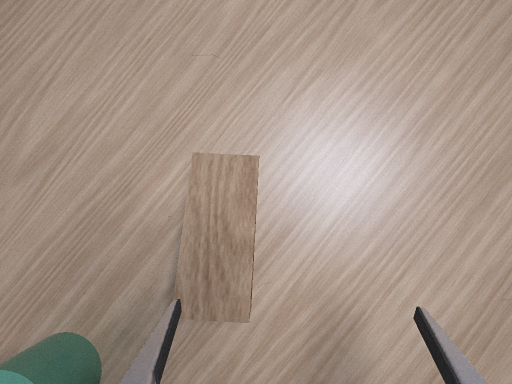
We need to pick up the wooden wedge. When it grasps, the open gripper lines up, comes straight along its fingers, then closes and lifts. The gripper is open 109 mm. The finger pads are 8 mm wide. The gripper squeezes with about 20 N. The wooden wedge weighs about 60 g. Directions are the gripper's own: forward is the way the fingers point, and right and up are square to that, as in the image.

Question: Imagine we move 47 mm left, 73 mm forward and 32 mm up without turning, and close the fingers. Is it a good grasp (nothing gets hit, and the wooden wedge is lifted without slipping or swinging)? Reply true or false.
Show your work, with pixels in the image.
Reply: Open fingertips: (128, 178) and (303, 182)
Their height above the table: 37 mm
Way in: clear.
Between the pads: nothing. They close 32 mm to the side of it.
Answer: false
